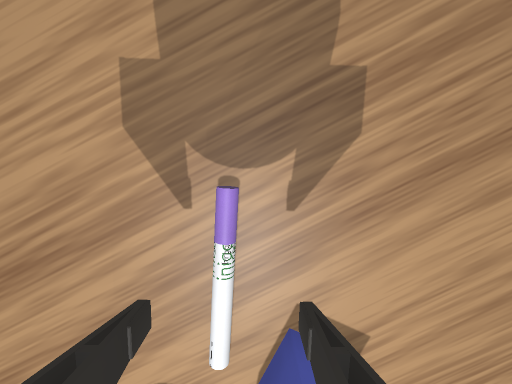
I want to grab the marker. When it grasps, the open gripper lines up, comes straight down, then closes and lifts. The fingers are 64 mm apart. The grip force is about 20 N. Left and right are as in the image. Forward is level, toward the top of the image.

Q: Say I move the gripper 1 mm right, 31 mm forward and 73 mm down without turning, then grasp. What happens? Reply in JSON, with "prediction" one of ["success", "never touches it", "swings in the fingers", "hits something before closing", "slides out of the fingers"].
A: {"prediction": "success"}
